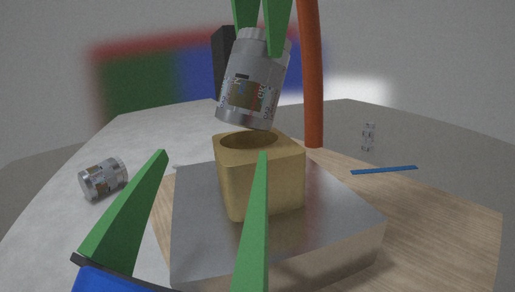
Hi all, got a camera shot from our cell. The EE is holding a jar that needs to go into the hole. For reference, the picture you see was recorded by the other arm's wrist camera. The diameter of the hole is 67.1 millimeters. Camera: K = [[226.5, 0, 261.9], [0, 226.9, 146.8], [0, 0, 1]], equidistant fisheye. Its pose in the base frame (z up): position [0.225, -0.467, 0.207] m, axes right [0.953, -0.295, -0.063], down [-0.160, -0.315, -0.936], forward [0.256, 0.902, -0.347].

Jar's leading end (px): (242,124)
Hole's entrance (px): (248,138)
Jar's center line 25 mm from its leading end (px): (247,102)
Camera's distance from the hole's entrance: 25.8 cm
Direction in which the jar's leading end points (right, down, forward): [-0.25, 0.95, 0.17]
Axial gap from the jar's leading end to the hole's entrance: 18 mm
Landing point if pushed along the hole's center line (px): (243,139)
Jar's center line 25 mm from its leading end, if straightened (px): (240,101)

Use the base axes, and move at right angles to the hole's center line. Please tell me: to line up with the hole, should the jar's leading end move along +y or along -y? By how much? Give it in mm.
Can't tell exactly from this view: probably between 9 mm -y and 4 mm +y. A closer look or another angle would help.

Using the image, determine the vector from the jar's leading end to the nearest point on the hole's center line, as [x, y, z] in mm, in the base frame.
[6.3, 1.8, 0.0]

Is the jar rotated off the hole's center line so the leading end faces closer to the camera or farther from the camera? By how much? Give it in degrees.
9° closer

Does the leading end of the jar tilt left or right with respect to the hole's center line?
Left

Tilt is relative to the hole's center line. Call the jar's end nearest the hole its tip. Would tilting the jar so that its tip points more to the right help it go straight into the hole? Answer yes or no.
yes

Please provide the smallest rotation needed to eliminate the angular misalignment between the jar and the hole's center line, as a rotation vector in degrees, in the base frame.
[4, -20, 0]

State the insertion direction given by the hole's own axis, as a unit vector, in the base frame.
[0.00, 0.00, -1.00]

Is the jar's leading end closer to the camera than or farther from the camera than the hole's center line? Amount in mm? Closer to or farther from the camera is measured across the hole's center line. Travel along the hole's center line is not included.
Unclear from this view: probably between 5 mm closer and 11 mm farther. I'd look again from closer, or from another side.

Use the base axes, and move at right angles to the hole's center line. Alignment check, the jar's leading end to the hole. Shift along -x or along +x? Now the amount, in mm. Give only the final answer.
6 mm +x
